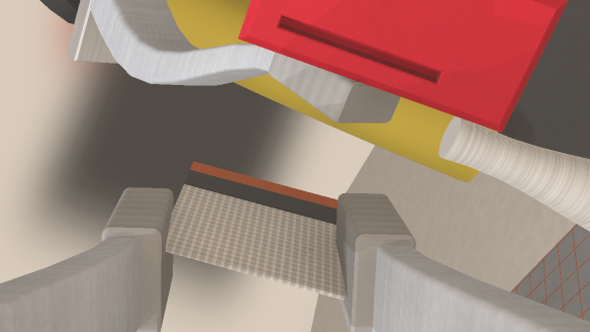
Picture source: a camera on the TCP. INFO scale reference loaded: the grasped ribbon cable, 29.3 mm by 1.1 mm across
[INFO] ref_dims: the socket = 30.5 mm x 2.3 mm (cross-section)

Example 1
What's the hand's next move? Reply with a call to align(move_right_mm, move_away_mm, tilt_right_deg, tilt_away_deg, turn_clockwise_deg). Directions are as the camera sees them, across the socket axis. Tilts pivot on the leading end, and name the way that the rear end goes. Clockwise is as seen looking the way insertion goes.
align(15.6, -26.4, 0, 0, 5)
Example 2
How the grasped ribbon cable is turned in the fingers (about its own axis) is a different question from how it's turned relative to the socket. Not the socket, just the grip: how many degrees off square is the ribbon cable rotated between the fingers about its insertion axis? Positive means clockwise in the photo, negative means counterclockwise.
12°
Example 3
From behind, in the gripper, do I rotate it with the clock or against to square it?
against
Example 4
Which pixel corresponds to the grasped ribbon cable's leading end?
(266, 183)
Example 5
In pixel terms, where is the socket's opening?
(359, 49)
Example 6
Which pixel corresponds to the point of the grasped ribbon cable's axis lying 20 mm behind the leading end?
(257, 233)
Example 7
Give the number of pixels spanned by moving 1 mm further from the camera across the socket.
5.4
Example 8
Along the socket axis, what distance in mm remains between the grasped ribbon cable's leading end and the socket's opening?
Hard to tell from nearly end-on: roughly 0 to 13 mm. A side view would settle it.
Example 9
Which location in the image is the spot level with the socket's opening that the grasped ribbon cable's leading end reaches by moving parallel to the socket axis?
(267, 177)
